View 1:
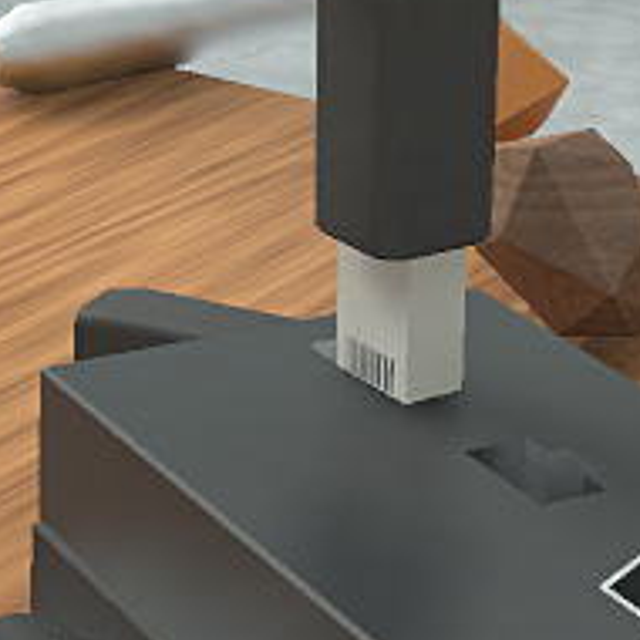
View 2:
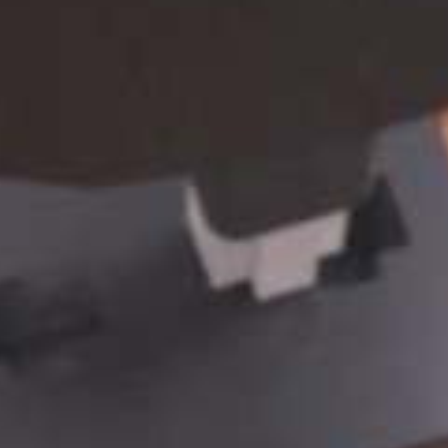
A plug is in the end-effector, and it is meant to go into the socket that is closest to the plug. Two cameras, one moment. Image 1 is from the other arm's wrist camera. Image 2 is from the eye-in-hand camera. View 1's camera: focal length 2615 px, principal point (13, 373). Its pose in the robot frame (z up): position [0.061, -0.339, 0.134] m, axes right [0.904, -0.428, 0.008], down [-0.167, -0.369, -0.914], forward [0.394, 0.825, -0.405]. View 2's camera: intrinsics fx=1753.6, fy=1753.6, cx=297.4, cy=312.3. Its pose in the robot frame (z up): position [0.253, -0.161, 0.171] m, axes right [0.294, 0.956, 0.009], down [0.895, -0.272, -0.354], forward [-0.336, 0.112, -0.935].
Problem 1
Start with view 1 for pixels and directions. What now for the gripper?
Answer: Tilt the plug's tail end 3 deg right, pivoting on its leading end. Roll it 2 deg clockwise, as seen from its tail end. Move the plug 2.9 mm left and 5.3 mm away from the camera. Then push it straight in.
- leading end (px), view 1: (398, 379)
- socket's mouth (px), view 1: (370, 360)
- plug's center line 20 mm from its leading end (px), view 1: (403, 183)
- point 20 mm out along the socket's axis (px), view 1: (383, 170)
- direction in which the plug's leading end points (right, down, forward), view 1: [0.03, 0.93, 0.38]
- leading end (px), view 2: (265, 236)
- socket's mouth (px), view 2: (333, 227)
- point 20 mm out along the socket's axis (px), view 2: (340, 122)
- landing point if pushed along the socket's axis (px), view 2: (265, 239)
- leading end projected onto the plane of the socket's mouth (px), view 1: (398, 383)
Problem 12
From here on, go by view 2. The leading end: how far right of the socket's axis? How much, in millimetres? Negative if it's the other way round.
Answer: -5.9
